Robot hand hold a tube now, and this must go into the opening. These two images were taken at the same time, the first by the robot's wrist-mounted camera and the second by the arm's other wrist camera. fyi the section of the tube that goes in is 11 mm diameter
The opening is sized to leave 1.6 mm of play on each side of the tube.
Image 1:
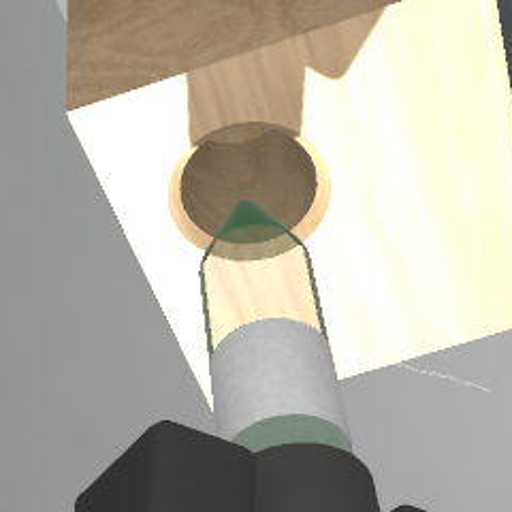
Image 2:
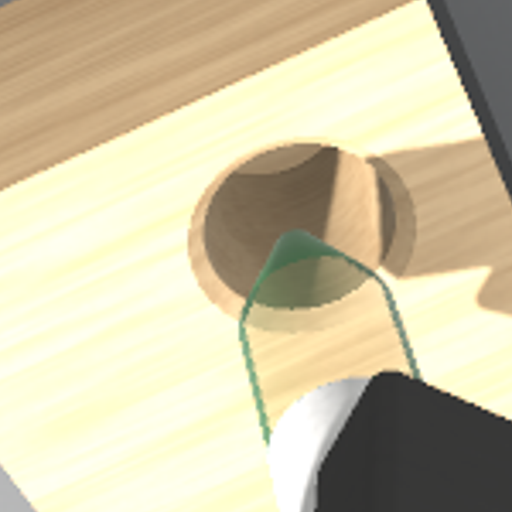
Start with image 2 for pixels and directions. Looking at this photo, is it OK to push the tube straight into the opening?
Yes. It's lined up and straight, so slide it straight in.
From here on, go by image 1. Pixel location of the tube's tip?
(245, 211)
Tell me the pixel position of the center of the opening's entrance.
(250, 195)
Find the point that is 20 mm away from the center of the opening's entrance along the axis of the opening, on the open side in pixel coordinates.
(272, 322)
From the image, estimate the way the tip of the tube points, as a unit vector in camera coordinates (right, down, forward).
[-0.13, -0.73, 0.67]
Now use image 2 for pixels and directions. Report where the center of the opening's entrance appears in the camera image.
(303, 238)
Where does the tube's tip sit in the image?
(295, 245)
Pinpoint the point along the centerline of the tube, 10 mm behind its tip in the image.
(319, 325)
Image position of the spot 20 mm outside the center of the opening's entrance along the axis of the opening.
(354, 405)
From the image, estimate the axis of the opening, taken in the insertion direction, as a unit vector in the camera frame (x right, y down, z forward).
[-0.24, -0.66, 0.71]
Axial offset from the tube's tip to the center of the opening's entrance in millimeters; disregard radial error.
2 mm
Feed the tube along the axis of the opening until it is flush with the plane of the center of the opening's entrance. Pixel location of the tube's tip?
(291, 233)
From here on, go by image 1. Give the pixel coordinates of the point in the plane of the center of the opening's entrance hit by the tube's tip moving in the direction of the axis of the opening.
(244, 202)
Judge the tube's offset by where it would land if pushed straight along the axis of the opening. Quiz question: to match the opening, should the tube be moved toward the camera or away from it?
Toward it
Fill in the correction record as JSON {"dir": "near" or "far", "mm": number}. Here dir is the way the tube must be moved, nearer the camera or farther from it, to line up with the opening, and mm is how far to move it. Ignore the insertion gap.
{"dir": "near", "mm": 1}
